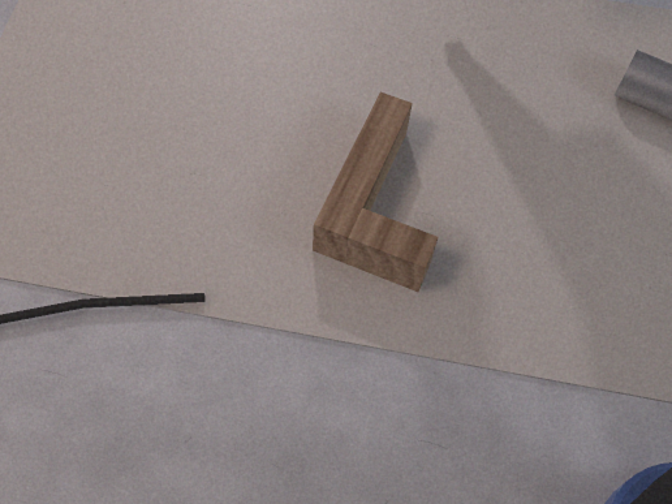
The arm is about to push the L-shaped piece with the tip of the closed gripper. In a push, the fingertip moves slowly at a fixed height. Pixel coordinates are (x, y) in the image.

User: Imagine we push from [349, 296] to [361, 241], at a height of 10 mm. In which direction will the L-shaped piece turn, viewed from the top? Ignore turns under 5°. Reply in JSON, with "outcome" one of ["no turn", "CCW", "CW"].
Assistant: {"outcome": "no turn"}
